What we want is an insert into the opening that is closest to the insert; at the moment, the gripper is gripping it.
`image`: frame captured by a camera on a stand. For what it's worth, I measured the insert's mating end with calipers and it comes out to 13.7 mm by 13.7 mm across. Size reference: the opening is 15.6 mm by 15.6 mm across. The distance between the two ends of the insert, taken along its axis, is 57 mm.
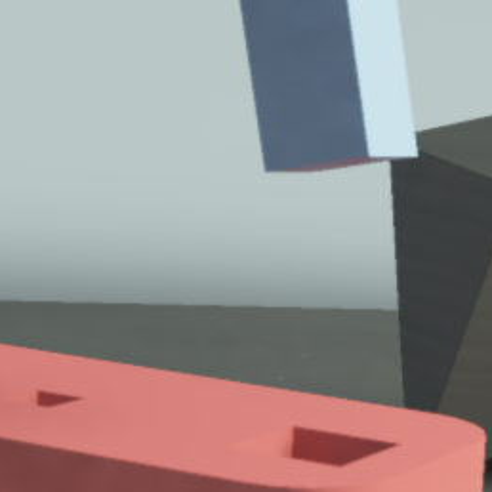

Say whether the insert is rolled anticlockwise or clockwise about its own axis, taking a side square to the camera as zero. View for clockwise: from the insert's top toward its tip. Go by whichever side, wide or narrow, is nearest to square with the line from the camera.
clockwise
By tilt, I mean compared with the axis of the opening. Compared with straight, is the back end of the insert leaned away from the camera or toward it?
Away from the camera
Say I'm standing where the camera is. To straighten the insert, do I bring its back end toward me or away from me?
Toward
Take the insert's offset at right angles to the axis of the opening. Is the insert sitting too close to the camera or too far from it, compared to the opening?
Too far
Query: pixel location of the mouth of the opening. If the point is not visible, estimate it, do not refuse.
(315,445)
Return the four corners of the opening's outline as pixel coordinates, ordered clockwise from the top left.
(226,447), (292,425), (401,444), (340,467)
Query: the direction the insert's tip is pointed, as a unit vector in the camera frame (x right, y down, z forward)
[0.13, 0.98, 0.16]
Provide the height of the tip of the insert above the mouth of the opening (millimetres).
33.4 mm
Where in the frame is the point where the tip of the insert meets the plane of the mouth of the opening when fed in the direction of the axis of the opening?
(330,439)
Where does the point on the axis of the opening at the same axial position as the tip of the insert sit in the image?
(326,166)
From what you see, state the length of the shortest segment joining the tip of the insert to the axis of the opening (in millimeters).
4.3 mm
